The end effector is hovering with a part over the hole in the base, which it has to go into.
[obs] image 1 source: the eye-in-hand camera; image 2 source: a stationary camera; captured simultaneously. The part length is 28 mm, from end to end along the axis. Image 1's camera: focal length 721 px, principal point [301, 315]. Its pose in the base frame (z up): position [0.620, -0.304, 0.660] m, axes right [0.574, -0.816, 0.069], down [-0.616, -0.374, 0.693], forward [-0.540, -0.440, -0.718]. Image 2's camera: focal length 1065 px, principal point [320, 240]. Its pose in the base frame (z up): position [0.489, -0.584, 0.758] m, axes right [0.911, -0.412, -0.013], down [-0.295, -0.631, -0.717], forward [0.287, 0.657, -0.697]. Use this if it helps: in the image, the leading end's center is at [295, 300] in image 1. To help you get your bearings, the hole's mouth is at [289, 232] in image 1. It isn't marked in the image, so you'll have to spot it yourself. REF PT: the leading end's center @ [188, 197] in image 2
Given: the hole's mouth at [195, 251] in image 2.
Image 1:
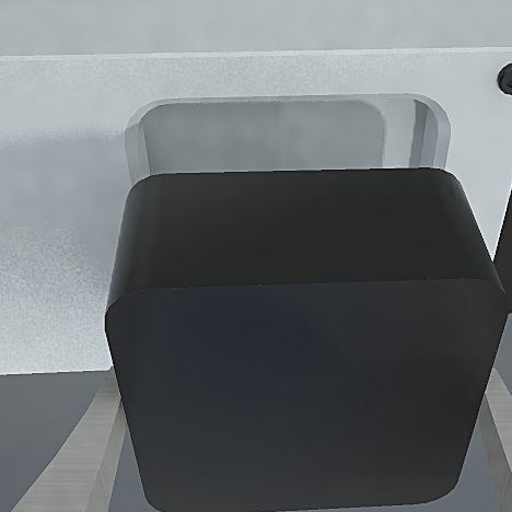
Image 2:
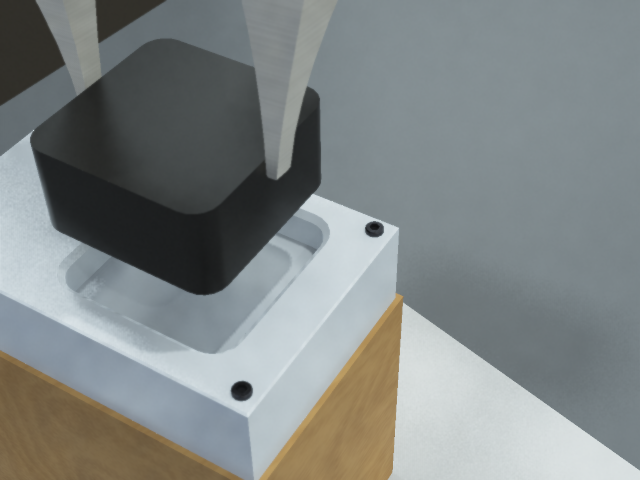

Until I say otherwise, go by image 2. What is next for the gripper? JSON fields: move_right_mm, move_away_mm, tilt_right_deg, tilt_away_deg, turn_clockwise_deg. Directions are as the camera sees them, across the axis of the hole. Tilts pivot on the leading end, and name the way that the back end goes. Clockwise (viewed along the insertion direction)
{"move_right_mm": 0.1, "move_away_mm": 0.1, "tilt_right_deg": 0, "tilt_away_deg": 0, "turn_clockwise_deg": 0}
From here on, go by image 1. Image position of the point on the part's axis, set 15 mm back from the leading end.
[300, 356]
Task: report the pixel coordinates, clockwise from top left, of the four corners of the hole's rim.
[128, 109], [446, 102], [409, 325], [166, 334]
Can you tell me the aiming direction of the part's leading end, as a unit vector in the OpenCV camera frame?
[-0.07, -0.69, 0.72]
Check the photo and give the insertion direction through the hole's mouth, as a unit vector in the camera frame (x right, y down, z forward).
[-0.07, -0.69, 0.72]
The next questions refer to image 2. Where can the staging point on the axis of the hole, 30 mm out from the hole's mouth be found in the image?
[185, 174]
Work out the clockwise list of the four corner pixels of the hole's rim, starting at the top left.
[52, 276], [175, 162], [333, 226], [220, 357]
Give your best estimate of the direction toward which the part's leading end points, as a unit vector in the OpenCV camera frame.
[0.01, 0.72, 0.70]
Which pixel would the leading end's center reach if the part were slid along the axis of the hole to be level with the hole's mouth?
[195, 251]
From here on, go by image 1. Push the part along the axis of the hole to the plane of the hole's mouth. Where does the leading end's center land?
[289, 233]
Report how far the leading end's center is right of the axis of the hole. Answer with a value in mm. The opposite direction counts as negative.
-0.1
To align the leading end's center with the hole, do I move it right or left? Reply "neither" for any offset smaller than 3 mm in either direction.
neither
